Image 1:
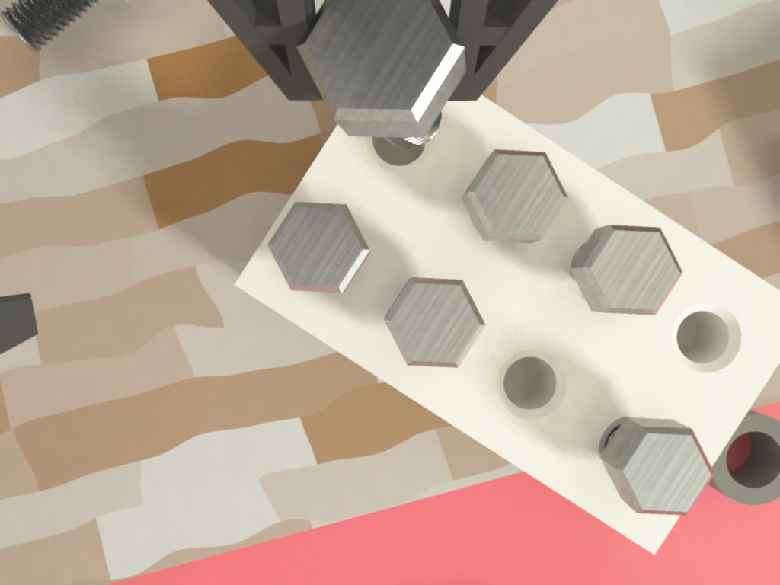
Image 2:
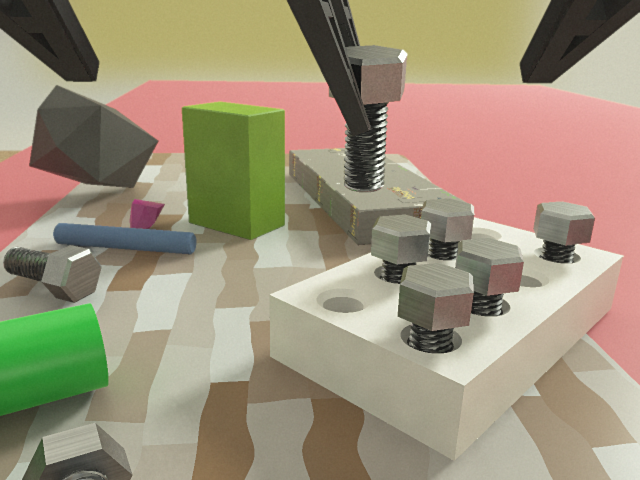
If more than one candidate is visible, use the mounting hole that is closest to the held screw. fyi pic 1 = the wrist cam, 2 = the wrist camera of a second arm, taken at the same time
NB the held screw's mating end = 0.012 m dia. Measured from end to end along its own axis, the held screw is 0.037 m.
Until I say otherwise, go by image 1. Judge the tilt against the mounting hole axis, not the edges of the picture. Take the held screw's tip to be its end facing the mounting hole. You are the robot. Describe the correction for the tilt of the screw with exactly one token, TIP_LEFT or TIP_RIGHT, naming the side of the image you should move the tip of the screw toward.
TIP_LEFT

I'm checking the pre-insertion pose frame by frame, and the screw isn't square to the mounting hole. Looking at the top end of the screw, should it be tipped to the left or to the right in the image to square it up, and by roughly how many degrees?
To the right, about 8°

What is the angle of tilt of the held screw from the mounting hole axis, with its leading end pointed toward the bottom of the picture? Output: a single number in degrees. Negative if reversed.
0

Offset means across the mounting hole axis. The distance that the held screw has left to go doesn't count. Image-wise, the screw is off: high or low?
Low

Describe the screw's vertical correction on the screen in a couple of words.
Move it up

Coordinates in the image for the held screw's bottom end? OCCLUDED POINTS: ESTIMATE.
(409, 116)

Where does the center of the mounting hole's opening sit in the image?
(399, 137)

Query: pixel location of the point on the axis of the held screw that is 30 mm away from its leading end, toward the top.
(385, 62)

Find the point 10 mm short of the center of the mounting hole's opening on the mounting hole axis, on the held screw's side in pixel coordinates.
(400, 127)

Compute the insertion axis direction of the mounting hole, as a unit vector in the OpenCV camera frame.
[-0.02, -0.02, 1.00]

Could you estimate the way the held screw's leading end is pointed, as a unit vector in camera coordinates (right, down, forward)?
[0.13, -0.02, 0.99]

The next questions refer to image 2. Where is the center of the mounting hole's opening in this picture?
(343, 300)

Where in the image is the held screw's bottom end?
(363, 184)

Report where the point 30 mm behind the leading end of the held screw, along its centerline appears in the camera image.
(367, 79)

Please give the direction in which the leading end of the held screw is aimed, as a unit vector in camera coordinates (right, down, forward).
[0.00, 0.87, 0.50]

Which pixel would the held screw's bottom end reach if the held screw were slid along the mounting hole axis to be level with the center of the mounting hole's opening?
(357, 300)

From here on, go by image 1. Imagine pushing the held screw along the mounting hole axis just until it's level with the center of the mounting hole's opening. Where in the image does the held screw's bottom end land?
(403, 155)
